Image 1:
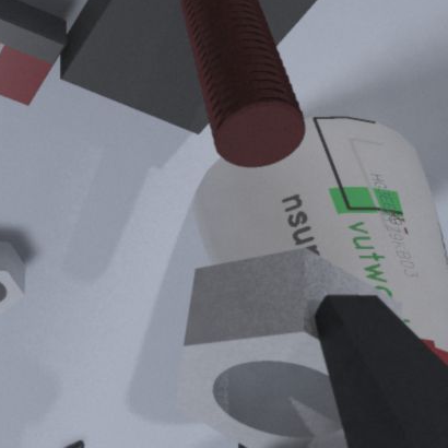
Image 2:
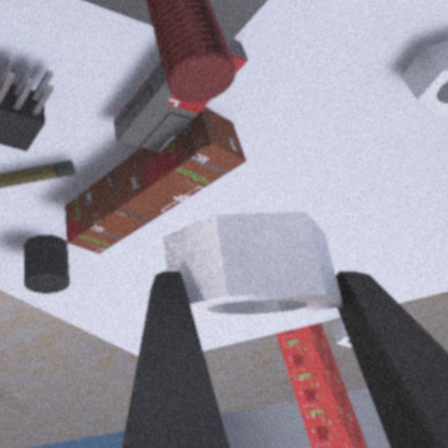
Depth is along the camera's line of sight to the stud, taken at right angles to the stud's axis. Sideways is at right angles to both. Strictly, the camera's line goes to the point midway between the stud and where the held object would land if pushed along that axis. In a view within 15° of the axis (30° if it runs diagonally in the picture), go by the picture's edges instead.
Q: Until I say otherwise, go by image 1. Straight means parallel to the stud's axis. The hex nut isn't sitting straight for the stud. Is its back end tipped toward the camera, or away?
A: Toward
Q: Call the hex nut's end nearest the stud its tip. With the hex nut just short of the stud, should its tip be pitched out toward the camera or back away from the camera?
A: Out toward the camera
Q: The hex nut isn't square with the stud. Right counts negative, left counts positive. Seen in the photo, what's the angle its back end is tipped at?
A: 12.7°
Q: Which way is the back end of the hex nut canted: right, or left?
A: It's canted left.
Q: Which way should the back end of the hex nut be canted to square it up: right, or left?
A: It should be canted right.
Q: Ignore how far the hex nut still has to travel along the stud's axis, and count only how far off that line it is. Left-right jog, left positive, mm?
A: -4.0 mm
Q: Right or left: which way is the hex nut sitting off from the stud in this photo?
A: left
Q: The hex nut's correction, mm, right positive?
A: 4.0 mm
